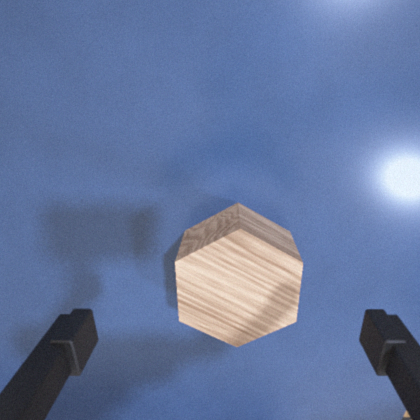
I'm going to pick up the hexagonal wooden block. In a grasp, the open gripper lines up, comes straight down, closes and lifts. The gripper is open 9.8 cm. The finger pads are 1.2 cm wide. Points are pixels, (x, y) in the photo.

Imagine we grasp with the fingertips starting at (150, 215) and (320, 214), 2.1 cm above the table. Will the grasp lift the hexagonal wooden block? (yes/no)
no
